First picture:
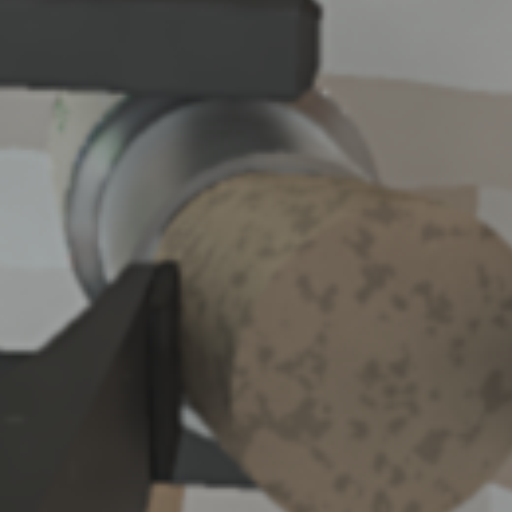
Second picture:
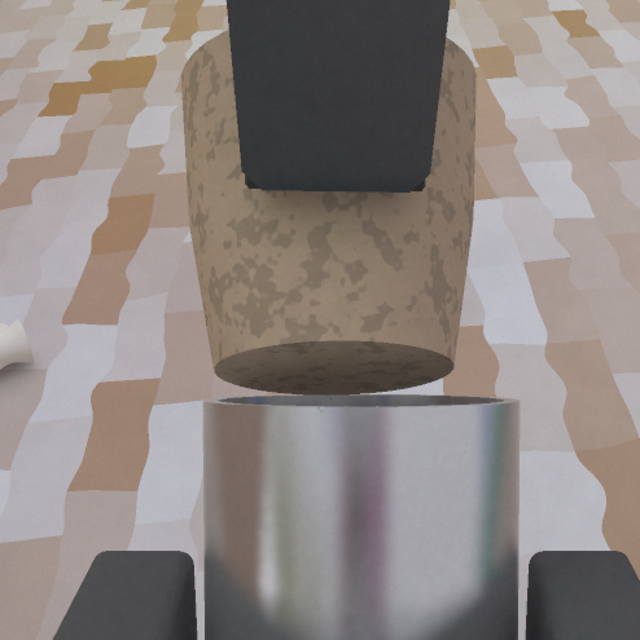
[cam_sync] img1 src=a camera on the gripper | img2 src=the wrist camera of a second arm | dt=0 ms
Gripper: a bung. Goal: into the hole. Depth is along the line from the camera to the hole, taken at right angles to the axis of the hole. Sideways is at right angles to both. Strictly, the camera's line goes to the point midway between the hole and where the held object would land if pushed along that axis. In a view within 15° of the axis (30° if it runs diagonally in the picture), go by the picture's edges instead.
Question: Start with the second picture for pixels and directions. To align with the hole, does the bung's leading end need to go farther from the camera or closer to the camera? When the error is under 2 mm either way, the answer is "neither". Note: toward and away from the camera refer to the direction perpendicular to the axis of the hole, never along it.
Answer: farther
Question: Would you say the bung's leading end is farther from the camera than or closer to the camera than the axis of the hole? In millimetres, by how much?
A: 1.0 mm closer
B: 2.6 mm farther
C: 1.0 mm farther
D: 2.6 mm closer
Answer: D
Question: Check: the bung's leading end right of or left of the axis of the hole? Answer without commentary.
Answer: left
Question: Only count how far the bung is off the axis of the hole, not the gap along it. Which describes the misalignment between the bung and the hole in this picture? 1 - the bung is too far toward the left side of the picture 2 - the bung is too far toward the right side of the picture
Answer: 1
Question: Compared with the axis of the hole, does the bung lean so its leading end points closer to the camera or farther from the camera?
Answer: closer
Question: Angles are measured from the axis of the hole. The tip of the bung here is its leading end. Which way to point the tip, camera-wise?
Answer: Away from the camera.
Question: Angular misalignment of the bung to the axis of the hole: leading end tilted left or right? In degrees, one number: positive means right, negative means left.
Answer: +1
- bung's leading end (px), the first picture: (257, 287)
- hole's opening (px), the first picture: (275, 303)
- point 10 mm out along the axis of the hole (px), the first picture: (290, 330)
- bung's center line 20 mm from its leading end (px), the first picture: (335, 336)
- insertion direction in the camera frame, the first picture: [-0.19, -0.28, 0.94]
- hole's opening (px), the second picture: (361, 399)
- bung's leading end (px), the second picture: (334, 370)
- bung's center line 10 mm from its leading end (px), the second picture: (332, 282)
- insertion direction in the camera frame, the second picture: [0.00, 1.00, 0.06]
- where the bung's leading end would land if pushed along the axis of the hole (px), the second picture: (334, 400)
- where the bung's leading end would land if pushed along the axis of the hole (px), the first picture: (253, 279)
